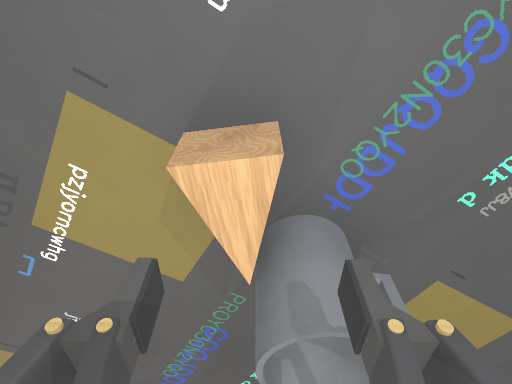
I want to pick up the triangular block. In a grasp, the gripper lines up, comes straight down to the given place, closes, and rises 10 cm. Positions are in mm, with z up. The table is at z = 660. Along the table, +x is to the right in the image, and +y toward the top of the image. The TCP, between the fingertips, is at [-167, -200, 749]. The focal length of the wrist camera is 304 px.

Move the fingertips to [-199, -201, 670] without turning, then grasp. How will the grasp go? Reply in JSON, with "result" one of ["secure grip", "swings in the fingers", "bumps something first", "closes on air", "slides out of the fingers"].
{"result": "bumps something first"}
